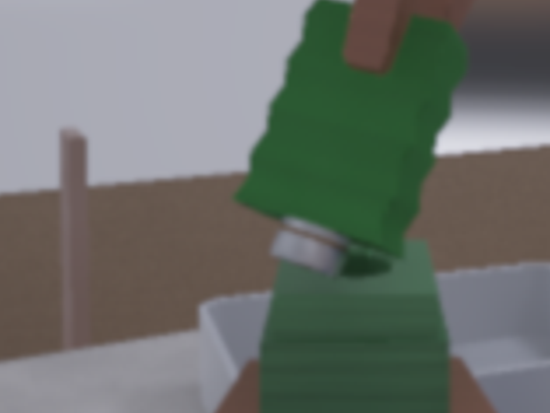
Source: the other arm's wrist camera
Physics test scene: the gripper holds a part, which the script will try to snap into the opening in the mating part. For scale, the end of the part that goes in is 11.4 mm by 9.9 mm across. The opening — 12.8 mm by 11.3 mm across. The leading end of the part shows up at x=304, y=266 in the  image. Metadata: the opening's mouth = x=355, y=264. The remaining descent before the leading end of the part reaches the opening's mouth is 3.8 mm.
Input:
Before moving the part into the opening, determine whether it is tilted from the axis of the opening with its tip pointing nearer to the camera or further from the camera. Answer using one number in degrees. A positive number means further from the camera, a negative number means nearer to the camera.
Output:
-21
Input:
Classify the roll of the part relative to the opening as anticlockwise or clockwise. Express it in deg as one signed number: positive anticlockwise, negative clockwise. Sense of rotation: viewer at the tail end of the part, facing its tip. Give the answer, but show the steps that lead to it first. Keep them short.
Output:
Across its tip, its midline runs from x=275, y=256 to x=333, y=276
Matched to the opening, that would run from x=271, y=255 to x=336, y=278
So it's rolled about 25° clockwise
Answer: -25
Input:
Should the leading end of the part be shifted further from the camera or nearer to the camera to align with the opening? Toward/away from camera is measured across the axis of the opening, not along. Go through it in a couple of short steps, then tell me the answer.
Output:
Tip at x=304, y=266, opening at x=355, y=264
Gap along the axis ≈ 3.8 mm
Pushed straight in, it lands at x=304, y=294
Its miss has a component of 28.8 px nearer to the camera
Scale that way ≈ 2.29 px/mm
Offset = 28.8 / 2.29 = 12.6 mm
Answer: Further
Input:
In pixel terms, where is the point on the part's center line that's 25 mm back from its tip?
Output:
x=365, y=96
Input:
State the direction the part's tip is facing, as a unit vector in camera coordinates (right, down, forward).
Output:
[-0.32, 0.91, -0.27]
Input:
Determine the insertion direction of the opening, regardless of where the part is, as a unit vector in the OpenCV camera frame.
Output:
[-0.01, 1.00, 0.09]
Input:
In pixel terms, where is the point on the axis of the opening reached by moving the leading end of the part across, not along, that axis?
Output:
x=355, y=239
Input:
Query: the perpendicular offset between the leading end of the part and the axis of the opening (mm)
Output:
14.5 mm
